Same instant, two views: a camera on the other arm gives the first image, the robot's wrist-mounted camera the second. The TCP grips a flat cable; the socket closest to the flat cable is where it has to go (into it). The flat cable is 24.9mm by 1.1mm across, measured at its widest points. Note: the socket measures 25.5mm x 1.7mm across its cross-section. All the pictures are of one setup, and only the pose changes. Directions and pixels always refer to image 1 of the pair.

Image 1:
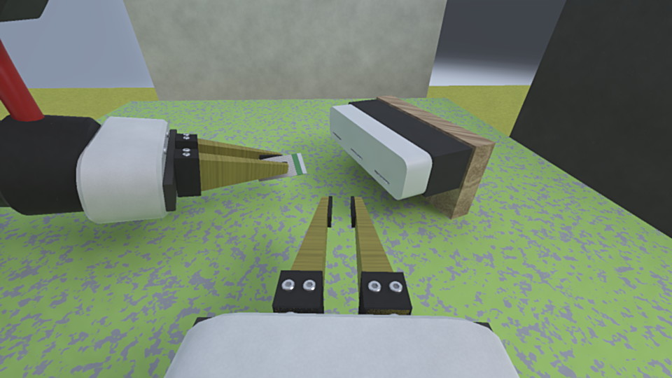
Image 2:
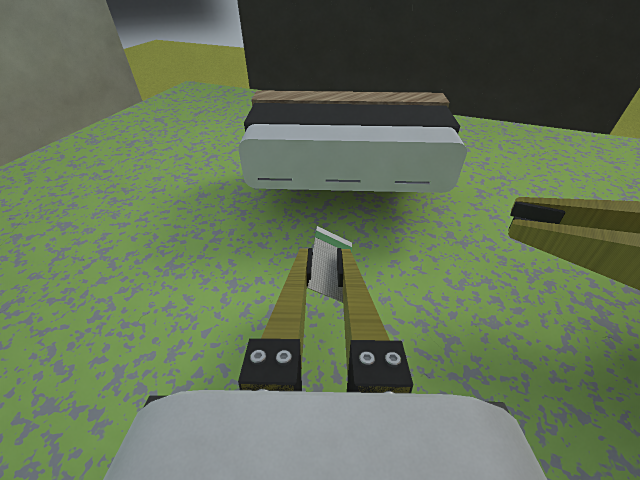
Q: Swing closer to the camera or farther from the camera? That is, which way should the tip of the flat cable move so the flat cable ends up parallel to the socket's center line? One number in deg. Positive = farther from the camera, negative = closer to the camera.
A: 2

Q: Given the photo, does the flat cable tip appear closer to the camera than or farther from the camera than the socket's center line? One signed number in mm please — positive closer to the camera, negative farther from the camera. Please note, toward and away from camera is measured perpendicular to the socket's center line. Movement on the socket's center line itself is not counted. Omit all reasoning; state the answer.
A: -7

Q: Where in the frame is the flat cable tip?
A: (303, 163)

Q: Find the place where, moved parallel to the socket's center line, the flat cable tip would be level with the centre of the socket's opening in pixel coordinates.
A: (353, 153)

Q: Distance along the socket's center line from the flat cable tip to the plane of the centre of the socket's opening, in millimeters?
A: 57 mm

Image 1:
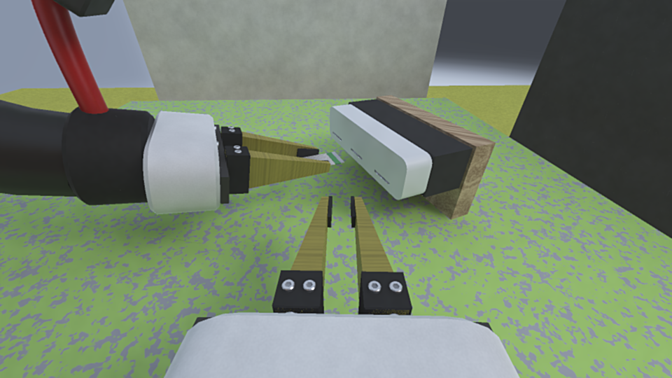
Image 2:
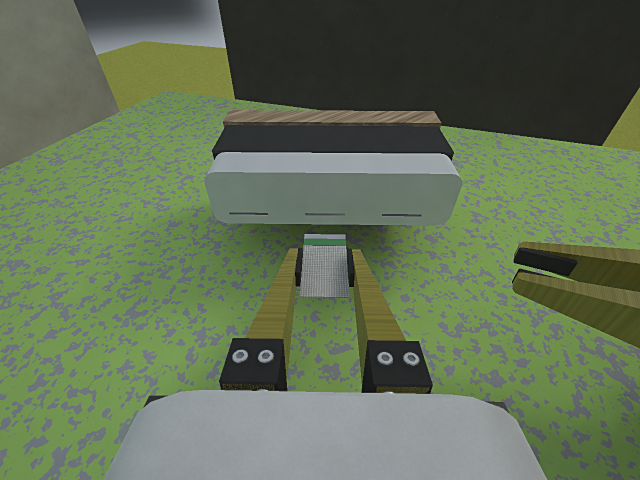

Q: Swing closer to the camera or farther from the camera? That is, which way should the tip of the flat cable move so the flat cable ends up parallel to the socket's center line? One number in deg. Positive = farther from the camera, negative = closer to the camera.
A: 0

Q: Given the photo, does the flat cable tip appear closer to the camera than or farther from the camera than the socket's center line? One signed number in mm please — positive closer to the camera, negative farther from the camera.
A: 0

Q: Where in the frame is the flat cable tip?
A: (339, 157)

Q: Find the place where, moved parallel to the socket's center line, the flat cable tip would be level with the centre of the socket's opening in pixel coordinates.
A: (356, 153)

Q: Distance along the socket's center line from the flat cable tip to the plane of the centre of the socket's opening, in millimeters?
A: 20 mm
